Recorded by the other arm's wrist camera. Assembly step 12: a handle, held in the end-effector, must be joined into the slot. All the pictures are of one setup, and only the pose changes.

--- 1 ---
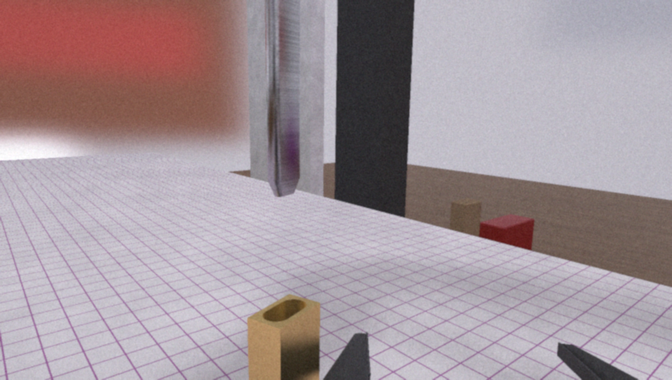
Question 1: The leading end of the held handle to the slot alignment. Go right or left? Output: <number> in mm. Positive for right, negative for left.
0.0

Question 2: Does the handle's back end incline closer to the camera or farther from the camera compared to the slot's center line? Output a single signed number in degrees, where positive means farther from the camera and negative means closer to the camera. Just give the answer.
0

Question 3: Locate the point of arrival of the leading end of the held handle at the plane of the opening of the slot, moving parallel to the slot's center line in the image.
[285, 309]

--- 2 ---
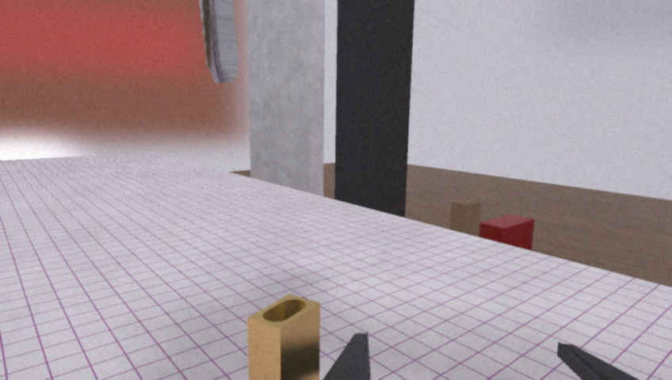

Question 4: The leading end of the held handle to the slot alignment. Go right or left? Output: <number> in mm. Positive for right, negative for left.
13.4

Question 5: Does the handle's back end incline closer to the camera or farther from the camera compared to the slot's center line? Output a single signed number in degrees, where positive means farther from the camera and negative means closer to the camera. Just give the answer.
-4

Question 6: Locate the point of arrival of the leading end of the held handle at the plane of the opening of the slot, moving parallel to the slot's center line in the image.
[232, 301]

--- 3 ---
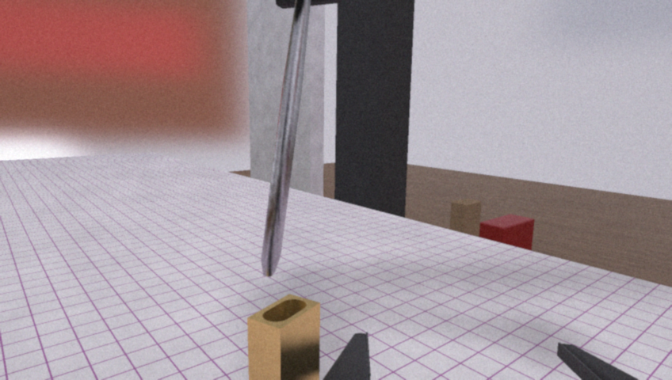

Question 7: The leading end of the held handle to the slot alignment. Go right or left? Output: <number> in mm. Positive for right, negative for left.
3.8

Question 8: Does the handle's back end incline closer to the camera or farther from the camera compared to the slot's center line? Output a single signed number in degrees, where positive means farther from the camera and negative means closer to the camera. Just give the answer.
7

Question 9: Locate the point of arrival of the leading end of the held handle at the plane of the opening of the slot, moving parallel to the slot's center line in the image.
[269, 312]

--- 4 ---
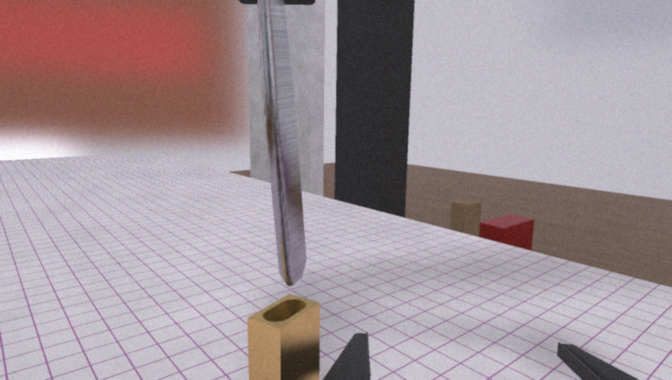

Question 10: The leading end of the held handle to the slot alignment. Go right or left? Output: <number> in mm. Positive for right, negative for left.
-2.3

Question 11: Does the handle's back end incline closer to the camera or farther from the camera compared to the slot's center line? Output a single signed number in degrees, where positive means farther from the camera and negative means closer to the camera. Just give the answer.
-6

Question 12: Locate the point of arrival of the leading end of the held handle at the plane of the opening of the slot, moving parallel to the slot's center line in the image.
[294, 308]

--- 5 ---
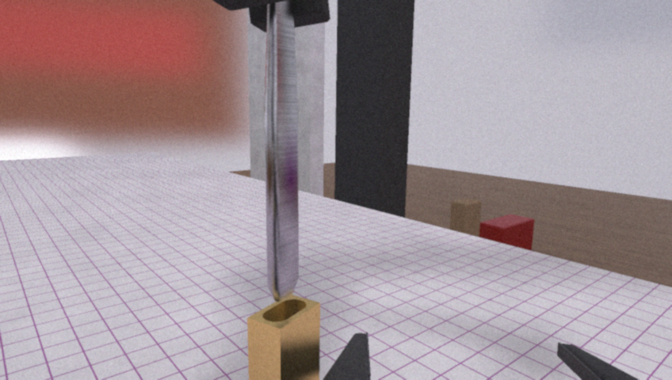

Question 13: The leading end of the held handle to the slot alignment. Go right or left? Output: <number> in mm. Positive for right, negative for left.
0.4

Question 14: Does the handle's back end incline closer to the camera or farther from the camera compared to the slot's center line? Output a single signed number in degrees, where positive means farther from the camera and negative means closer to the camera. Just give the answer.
0

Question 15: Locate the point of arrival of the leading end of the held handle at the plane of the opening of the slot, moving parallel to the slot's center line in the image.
[283, 310]

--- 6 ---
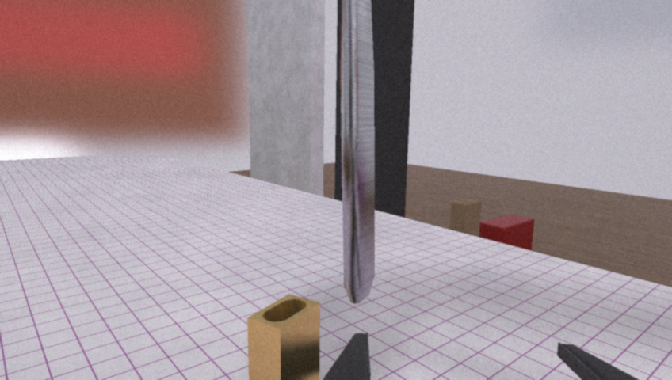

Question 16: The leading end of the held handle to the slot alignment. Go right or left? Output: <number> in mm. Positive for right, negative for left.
-17.1

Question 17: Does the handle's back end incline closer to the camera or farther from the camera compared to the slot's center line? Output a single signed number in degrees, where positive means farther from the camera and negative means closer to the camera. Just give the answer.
2

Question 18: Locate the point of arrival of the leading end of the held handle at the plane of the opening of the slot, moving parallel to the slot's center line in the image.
[358, 346]

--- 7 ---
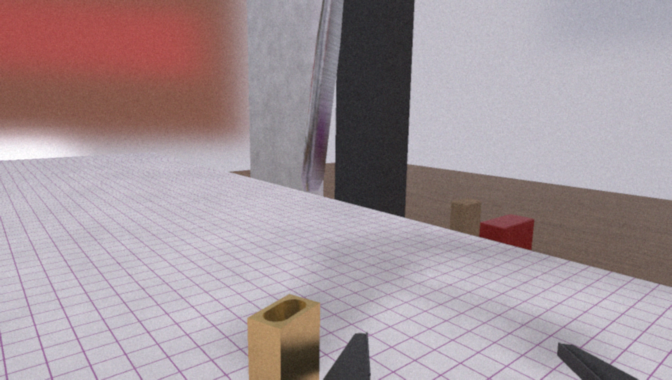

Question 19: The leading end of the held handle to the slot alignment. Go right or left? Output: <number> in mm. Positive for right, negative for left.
-7.2

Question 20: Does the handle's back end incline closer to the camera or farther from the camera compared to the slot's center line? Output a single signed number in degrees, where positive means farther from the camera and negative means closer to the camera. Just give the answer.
3

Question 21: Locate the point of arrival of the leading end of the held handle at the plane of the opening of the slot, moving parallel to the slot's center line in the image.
[310, 264]

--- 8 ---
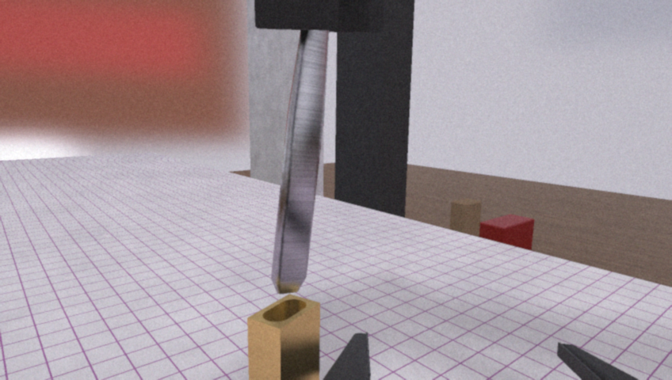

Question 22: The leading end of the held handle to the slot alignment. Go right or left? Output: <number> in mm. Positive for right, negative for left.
-0.6

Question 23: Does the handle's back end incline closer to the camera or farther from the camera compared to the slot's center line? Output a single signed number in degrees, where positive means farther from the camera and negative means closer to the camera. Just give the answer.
3

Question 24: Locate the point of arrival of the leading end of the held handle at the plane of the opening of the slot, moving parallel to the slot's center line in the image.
[287, 300]
